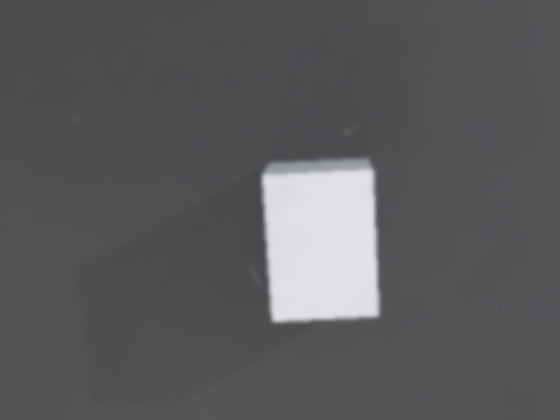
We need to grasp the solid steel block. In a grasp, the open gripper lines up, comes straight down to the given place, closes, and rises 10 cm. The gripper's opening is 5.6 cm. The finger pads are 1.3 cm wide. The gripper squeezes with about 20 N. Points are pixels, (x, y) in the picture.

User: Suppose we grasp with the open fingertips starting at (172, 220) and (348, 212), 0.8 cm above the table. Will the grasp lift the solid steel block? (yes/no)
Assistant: no
